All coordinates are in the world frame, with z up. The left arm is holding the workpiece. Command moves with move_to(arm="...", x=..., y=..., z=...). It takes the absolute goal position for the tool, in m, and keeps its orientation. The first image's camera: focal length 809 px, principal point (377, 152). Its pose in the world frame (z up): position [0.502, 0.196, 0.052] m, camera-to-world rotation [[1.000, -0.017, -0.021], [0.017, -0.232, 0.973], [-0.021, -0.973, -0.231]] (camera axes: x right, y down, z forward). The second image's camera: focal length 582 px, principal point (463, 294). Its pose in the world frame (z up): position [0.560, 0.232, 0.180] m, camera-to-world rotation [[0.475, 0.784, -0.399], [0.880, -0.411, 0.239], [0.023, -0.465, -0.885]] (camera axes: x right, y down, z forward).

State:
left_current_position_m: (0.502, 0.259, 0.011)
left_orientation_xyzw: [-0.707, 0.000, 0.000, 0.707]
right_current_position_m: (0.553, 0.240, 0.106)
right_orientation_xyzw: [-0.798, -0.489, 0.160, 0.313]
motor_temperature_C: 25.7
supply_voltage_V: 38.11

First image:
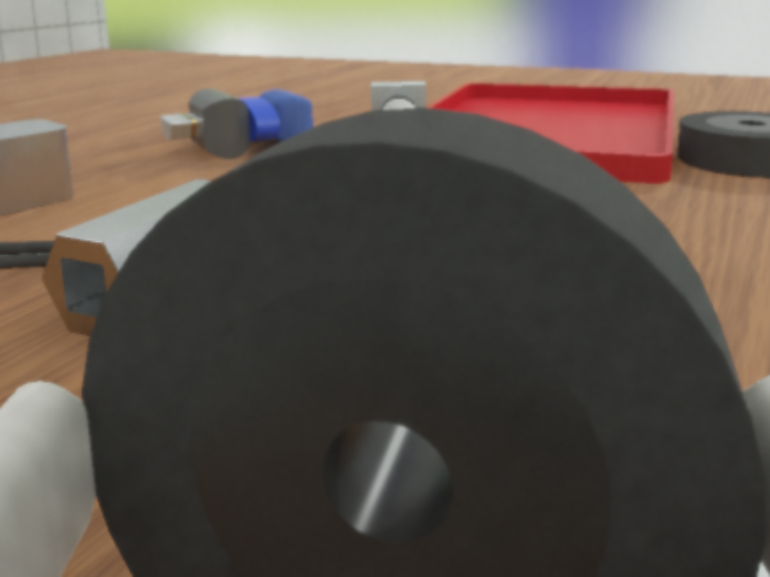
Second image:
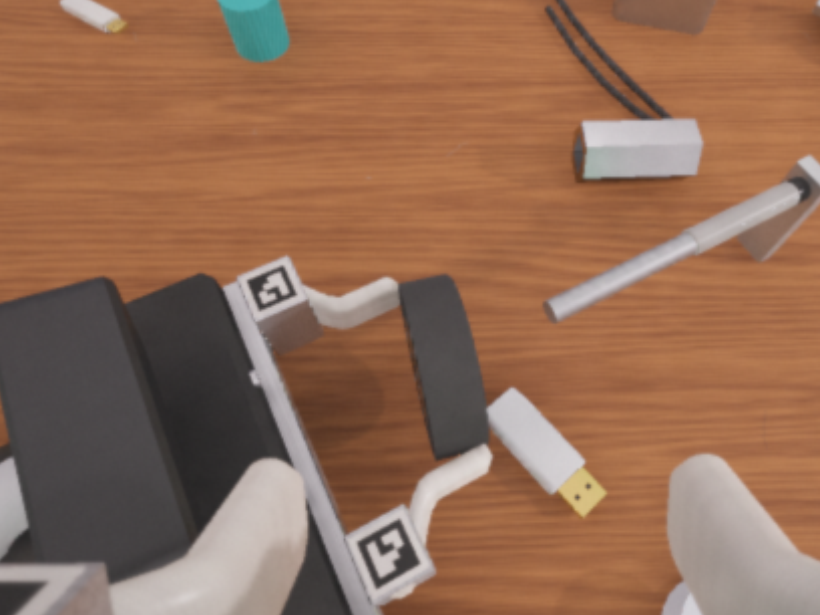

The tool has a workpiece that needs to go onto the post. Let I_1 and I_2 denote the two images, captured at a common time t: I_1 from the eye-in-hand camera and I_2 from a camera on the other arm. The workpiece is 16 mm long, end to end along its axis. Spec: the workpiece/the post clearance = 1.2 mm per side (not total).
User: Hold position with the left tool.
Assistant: move_to(arm="left", x=0.502, y=0.259, z=0.011)
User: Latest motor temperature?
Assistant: 25.7 C
